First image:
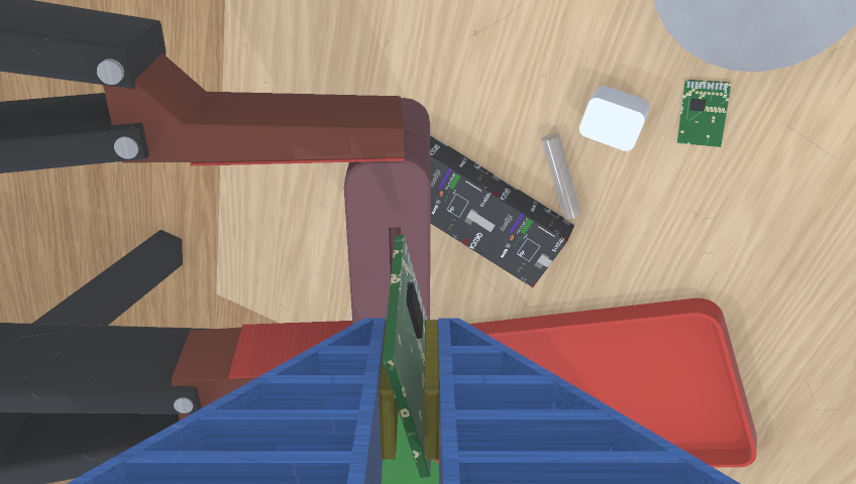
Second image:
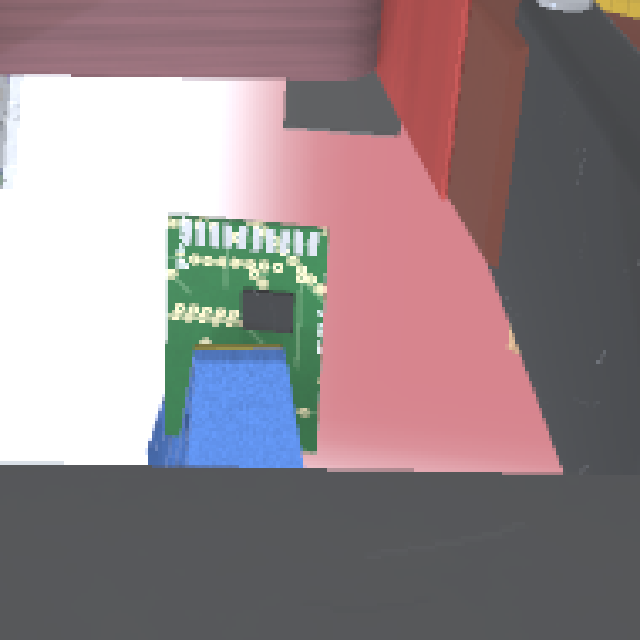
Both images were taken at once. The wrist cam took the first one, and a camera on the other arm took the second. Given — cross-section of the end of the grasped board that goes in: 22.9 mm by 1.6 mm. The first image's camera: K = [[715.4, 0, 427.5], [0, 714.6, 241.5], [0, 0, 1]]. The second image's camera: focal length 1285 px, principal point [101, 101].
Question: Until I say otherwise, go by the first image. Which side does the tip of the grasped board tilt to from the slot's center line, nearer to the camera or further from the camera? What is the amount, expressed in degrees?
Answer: further, 0.7 degrees

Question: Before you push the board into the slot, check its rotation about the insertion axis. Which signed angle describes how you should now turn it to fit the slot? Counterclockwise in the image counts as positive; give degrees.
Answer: -12.8°

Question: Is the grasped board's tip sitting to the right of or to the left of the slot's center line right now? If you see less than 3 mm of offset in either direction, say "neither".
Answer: right

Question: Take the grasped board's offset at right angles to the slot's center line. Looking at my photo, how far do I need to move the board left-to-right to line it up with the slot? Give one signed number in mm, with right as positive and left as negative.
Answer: -3.9 mm

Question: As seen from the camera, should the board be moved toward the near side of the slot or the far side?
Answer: far

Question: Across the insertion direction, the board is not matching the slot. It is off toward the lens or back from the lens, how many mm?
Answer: Toward the lens, 13.5 mm.

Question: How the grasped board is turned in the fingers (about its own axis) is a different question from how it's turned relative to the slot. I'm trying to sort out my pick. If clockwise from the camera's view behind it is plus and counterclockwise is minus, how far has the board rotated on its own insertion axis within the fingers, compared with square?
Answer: -12.8°

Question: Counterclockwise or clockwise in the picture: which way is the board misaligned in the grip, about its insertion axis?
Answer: counterclockwise
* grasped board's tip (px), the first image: [414, 287]
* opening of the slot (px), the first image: [395, 273]
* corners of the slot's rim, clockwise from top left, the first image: [388, 227], [400, 227], [402, 316], [391, 316]
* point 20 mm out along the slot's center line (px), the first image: [392, 325]
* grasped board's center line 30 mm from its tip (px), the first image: [409, 393]
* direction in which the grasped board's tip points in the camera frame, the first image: [0.01, -0.48, 0.88]
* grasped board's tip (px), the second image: [247, 221]
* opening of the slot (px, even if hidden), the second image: [160, 55]
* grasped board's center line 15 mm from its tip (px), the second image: [244, 316]
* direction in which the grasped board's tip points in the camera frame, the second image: [0.00, -0.95, -0.31]
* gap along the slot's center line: 25.9 mm
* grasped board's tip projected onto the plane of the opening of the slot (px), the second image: [256, 46]
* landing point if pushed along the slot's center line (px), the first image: [416, 222]

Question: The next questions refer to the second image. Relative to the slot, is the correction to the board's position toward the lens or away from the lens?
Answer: Toward the lens

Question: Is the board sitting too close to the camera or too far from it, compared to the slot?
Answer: Too far
